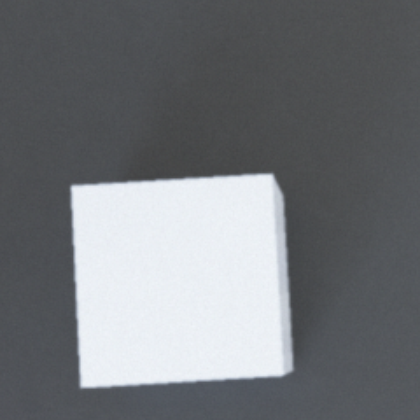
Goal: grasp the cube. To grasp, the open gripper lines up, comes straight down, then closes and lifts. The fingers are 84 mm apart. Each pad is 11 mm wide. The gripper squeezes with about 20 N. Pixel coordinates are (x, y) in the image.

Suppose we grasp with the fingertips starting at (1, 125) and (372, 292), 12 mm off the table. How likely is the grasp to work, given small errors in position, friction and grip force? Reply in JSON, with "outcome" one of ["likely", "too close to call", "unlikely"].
{"outcome": "too close to call"}
